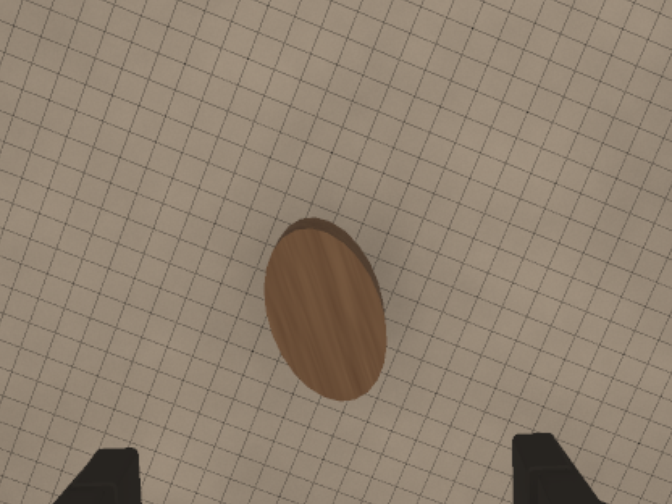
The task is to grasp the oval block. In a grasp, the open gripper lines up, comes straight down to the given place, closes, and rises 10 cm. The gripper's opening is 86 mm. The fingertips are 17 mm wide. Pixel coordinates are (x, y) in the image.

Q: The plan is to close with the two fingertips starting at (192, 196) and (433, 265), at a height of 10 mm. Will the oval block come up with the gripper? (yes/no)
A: no
